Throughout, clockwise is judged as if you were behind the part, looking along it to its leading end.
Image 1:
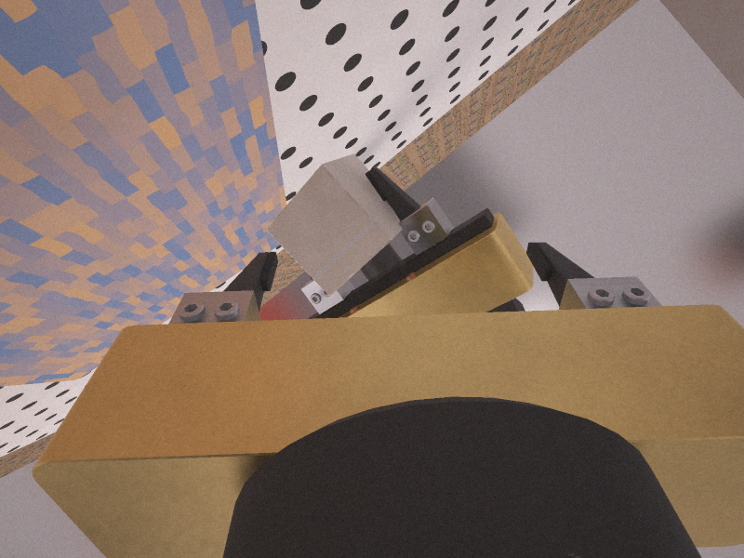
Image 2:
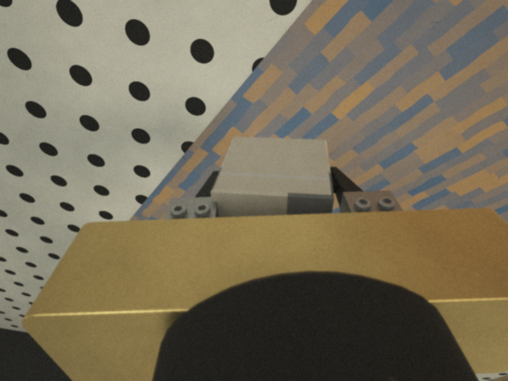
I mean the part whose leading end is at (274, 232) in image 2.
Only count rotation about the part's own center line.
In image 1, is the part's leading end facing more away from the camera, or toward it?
toward

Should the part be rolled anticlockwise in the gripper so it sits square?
yes

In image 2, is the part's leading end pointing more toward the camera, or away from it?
away
